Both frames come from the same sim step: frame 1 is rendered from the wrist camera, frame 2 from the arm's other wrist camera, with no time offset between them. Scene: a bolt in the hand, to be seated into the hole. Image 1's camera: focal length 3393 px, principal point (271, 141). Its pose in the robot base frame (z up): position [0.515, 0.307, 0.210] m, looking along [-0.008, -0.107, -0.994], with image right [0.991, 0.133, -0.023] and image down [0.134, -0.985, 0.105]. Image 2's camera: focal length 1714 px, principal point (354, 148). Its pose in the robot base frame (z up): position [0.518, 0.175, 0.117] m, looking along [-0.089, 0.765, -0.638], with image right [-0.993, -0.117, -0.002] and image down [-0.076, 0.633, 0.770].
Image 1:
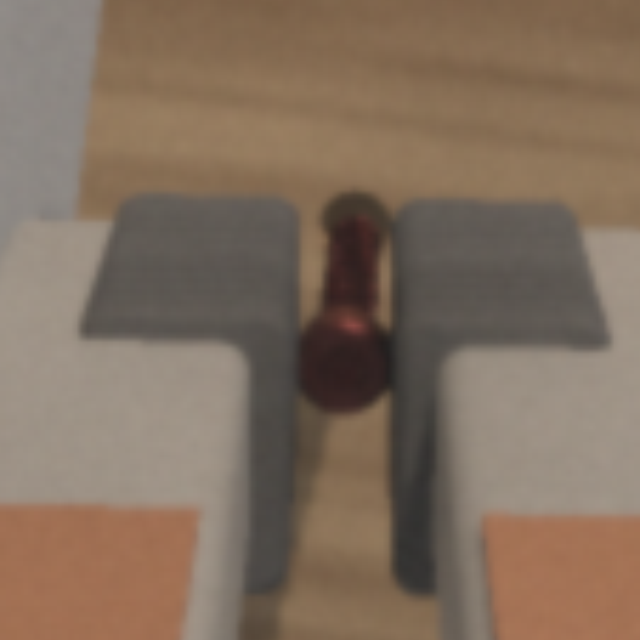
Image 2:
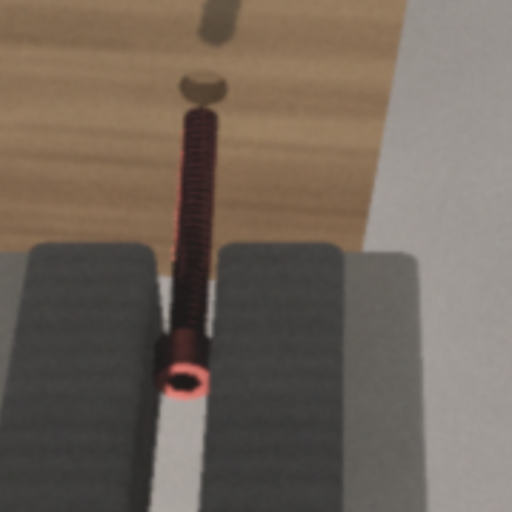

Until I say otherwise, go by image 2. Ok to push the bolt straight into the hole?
Yes. It's lined up and straight, so guide it straight in.
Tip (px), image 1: (354, 241)
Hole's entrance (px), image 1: (355, 226)
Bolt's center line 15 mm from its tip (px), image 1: (348, 308)
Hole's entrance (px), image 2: (203, 87)
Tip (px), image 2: (201, 118)
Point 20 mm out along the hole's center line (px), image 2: (189, 270)
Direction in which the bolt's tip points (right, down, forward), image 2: [-0.02, -0.71, 0.71]
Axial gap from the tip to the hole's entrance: 3.6 mm
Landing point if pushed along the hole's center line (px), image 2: (203, 87)
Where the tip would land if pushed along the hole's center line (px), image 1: (355, 226)
